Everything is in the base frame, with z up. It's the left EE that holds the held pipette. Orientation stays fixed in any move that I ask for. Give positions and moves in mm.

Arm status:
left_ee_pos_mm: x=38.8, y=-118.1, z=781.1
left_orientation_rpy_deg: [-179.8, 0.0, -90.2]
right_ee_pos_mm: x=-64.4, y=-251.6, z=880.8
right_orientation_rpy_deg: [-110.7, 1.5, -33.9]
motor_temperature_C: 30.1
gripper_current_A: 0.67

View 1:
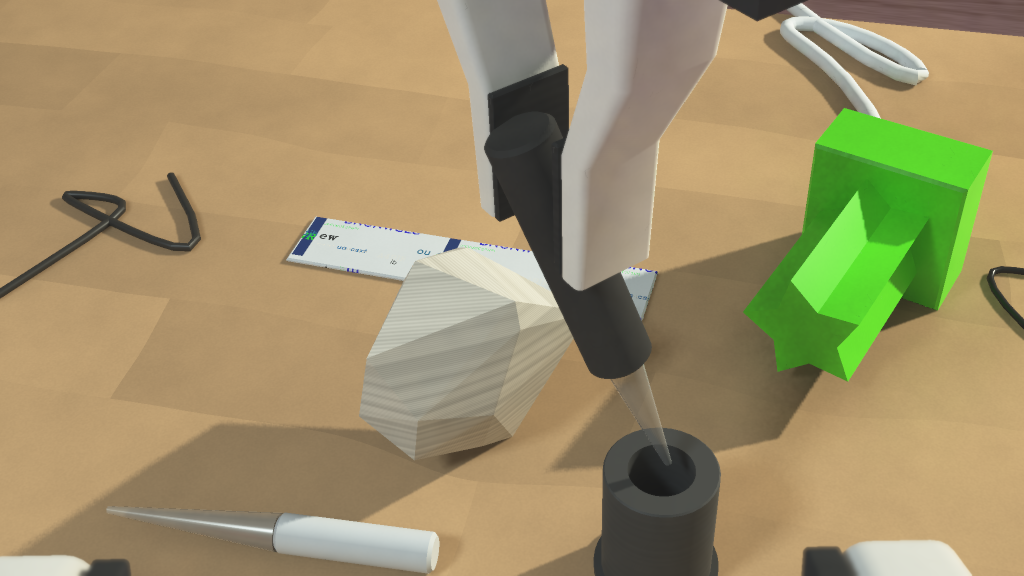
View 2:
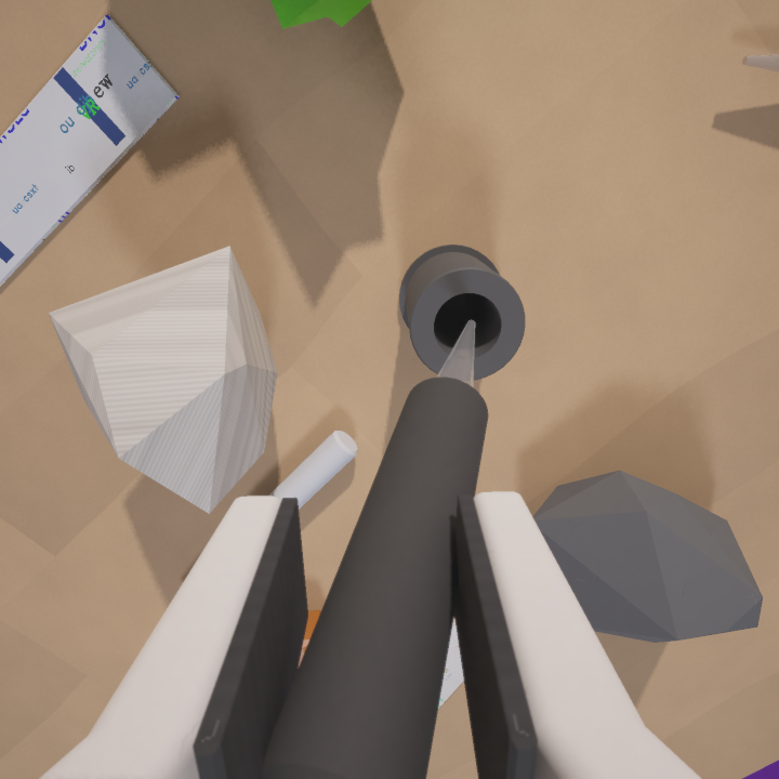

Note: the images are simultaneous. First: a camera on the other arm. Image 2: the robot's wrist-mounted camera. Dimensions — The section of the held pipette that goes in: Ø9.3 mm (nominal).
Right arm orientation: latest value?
[-110.7, 1.5, -33.9]
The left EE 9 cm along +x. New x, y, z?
x=128.8, y=-118.1, z=781.1
